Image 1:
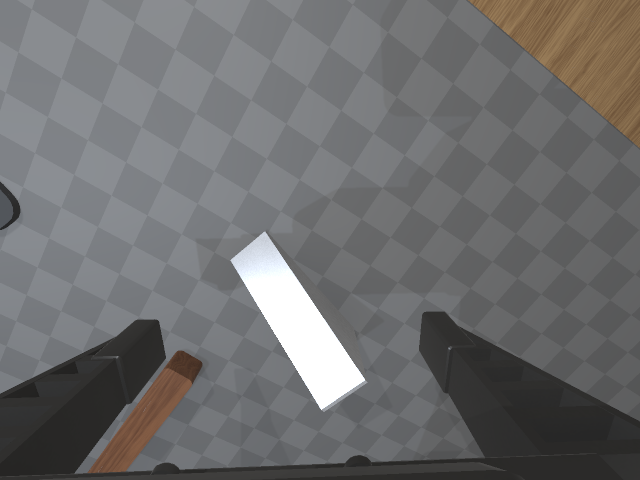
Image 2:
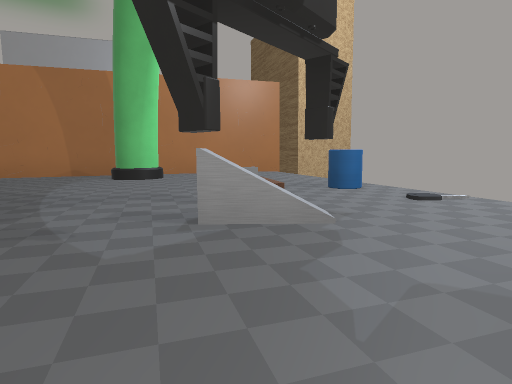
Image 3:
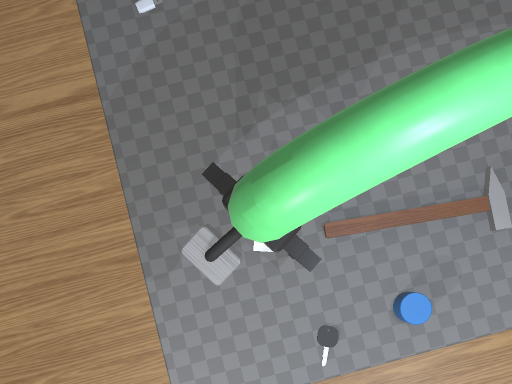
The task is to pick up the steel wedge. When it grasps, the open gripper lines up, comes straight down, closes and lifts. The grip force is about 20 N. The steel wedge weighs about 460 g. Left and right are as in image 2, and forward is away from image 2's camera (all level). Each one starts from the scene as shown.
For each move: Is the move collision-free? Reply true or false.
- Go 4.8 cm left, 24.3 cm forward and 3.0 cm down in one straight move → false
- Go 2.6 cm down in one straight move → true
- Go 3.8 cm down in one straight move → true
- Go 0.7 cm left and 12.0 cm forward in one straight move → true
